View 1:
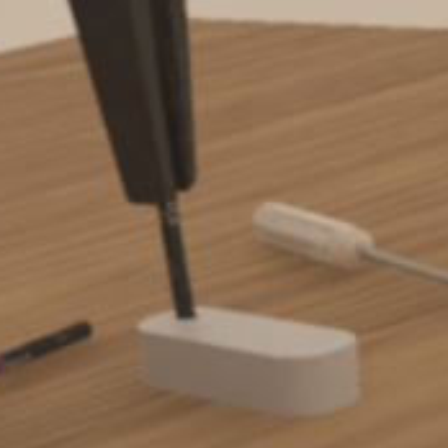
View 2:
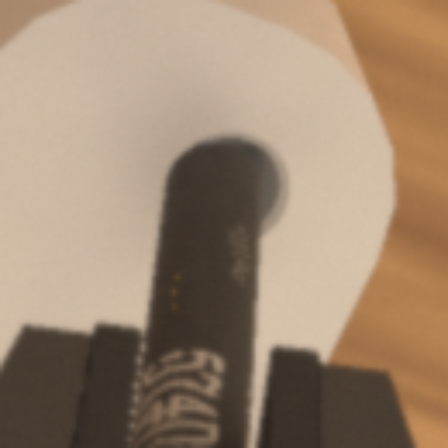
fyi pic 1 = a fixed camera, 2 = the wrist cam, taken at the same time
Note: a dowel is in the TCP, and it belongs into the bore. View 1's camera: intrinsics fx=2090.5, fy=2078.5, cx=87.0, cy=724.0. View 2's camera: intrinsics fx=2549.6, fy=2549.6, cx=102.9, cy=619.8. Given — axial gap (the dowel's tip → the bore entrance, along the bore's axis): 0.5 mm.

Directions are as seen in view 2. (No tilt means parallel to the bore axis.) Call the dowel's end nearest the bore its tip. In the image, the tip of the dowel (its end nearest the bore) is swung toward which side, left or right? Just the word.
right
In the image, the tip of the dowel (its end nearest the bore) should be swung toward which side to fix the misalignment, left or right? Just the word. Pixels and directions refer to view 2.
left
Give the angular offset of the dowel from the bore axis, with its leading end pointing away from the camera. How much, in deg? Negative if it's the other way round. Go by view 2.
3
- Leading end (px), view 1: (185, 316)
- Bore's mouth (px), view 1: (188, 317)
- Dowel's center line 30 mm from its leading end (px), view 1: (167, 208)
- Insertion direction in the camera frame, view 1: [0.11, 0.89, 0.43]
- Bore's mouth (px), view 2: (228, 190)
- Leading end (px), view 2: (213, 189)
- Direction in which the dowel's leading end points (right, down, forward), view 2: [0.07, -0.52, 0.85]
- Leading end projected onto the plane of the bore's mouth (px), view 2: (212, 186)
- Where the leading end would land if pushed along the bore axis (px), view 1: (185, 317)
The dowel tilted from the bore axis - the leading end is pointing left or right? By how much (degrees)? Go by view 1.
Right, 4°
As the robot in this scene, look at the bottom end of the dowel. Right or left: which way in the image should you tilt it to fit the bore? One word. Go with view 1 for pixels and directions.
left
